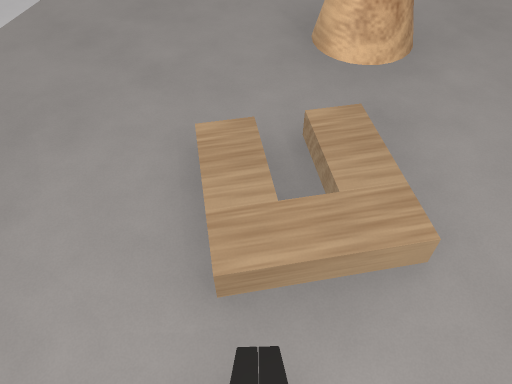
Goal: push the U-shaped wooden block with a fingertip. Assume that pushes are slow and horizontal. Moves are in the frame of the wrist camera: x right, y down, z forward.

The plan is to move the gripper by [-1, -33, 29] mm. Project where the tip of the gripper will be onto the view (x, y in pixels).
[254, 246]

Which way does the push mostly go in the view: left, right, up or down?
up

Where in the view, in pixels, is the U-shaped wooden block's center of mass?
[301, 192]

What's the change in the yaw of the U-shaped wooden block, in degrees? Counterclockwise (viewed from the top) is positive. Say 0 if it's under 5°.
-12

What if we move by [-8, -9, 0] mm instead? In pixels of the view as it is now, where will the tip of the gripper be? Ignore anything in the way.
[232, 339]
